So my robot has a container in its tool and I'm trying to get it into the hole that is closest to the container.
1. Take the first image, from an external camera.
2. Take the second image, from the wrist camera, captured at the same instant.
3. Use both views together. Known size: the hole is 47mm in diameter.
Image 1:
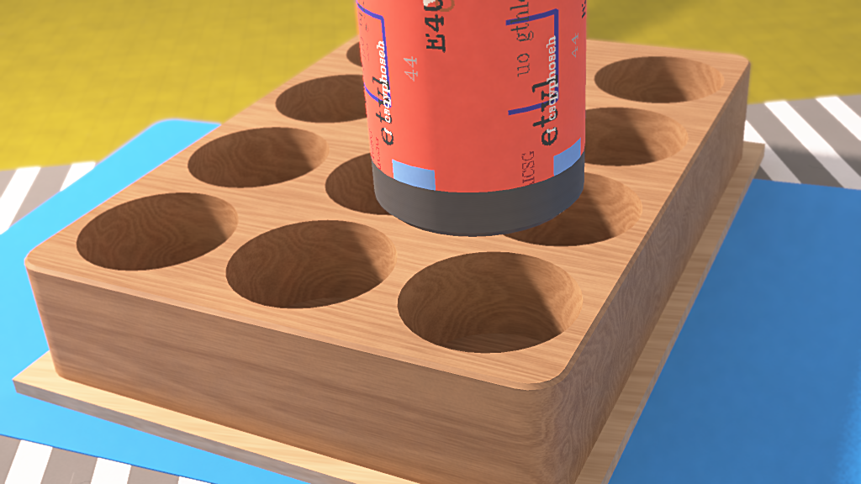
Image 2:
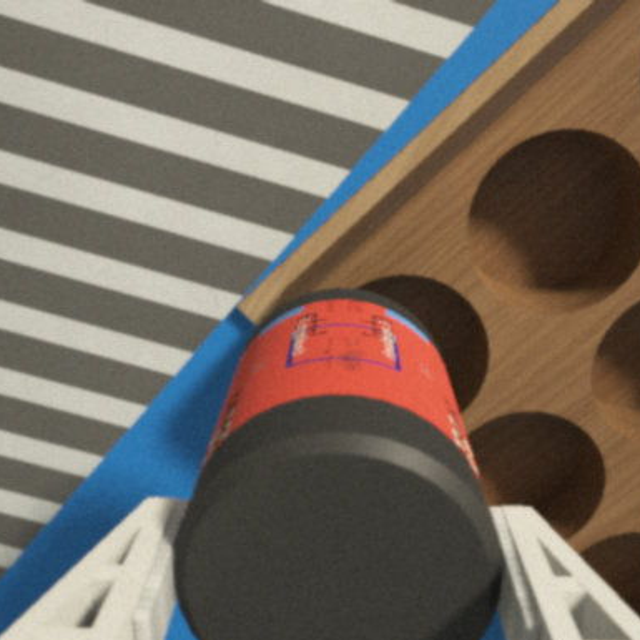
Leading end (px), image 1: [479, 190]
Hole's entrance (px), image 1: [489, 298]
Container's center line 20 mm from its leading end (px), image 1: [475, 105]
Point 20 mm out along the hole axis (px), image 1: [487, 229]
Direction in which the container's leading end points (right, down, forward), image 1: [0.06, 0.87, 0.49]
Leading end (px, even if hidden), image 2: [341, 385]
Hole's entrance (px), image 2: [402, 359]
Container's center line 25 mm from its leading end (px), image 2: [340, 434]
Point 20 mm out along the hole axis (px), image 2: [407, 386]
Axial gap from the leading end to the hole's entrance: 40 mm
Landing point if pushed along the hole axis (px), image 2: [343, 329]
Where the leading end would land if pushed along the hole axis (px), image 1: [485, 340]

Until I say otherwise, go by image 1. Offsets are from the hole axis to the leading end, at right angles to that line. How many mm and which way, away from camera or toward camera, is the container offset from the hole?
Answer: 18 mm toward the camera.

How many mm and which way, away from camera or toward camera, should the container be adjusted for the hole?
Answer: 18 mm away from the camera.

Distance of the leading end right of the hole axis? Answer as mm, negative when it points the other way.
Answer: -1

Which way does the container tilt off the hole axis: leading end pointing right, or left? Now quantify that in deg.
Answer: 0 degrees

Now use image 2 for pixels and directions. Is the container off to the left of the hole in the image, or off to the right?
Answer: It's off to the left.
